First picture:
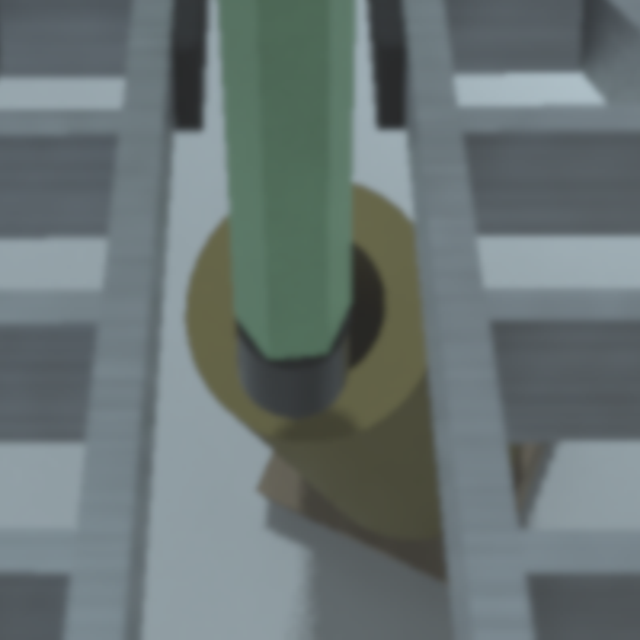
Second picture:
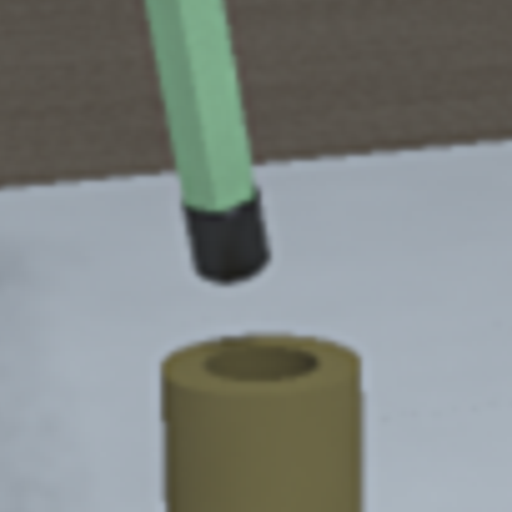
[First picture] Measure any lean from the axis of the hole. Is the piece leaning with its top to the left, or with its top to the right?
Top to the right
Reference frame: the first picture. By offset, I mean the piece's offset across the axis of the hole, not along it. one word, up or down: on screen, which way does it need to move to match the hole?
up
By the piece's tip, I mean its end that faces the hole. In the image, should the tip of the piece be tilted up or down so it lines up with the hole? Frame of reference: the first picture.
up
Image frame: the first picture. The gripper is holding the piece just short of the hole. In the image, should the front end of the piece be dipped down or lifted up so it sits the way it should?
up
